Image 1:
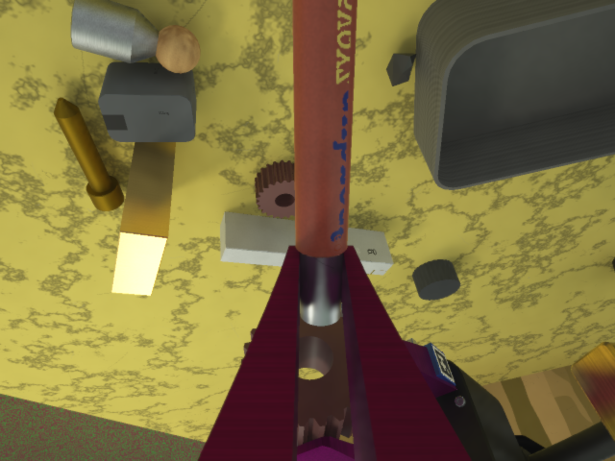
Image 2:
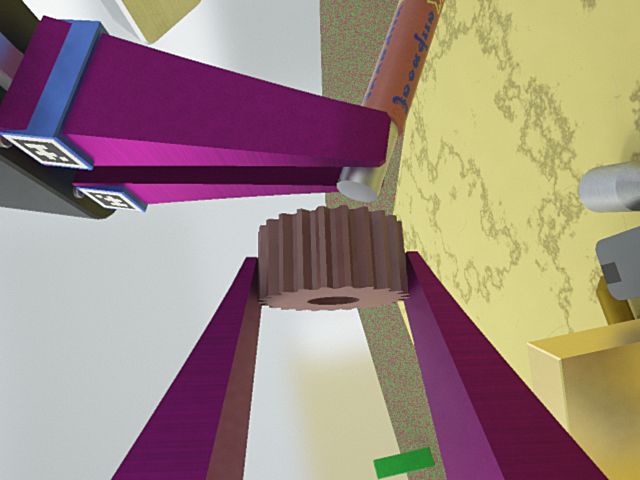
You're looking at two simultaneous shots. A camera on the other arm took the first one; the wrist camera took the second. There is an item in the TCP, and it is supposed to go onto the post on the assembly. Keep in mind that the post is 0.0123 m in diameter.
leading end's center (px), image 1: (309, 356)
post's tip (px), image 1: (320, 313)
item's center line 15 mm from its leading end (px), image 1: (307, 380)
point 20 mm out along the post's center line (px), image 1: (319, 366)
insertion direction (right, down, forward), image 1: [0.00, -0.92, -0.39]
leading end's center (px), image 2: (330, 231)
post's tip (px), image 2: (356, 191)
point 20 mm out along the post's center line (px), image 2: (335, 255)
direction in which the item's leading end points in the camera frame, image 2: [-0.03, -0.96, 0.29]
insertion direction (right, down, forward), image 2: [0.32, -0.90, 0.28]
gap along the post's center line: 12.8 mm
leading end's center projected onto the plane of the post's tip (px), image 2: (343, 192)
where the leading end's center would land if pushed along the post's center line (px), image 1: (309, 321)
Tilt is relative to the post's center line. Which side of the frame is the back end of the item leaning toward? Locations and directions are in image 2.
Right
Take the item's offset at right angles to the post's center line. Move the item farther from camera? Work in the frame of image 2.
No
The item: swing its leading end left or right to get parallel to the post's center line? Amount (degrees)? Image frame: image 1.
left, 3 degrees
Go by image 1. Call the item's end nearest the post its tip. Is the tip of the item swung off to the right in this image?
Yes.
